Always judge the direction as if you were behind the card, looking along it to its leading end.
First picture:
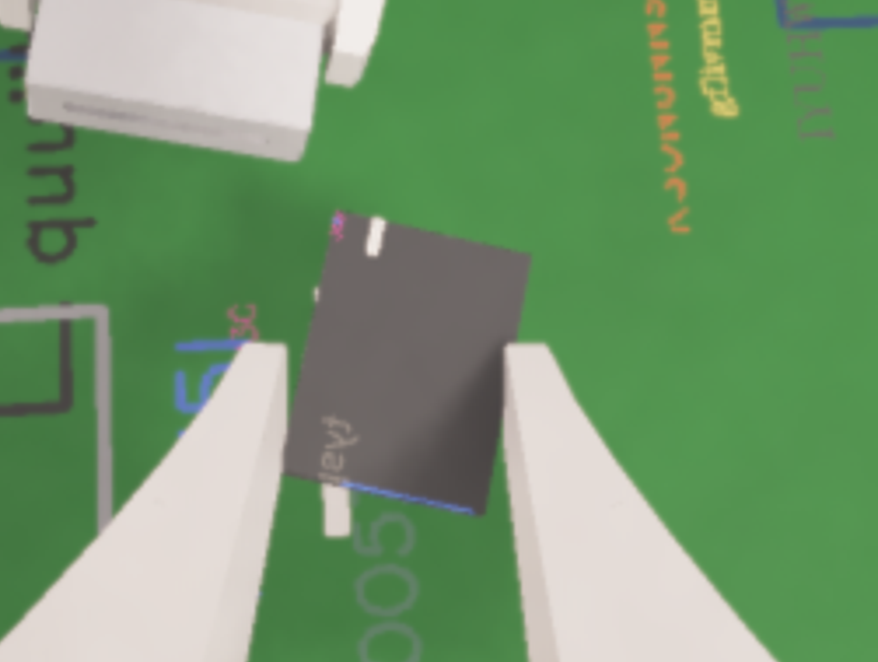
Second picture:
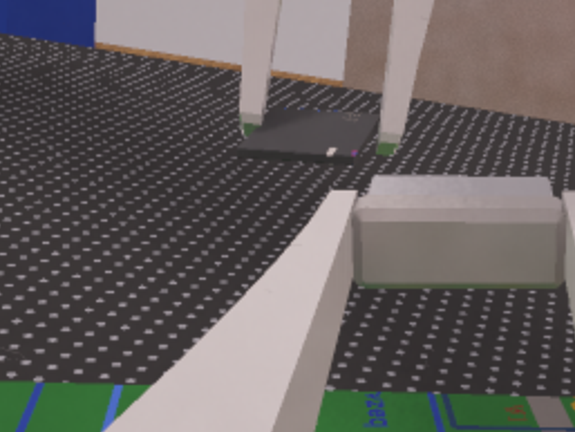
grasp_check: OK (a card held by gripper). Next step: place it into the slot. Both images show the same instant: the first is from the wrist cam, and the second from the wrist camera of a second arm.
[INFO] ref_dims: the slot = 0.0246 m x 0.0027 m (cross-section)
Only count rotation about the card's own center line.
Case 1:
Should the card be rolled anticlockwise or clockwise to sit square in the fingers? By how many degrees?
Anticlockwise, 8°
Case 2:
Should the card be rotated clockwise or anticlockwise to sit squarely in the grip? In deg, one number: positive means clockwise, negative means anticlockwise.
-8
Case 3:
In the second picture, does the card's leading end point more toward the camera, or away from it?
Toward
